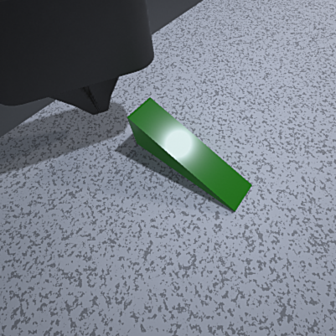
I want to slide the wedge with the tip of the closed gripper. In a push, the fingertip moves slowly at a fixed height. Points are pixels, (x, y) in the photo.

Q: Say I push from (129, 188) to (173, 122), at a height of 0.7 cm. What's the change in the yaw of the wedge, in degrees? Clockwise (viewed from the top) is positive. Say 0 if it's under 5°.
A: 48
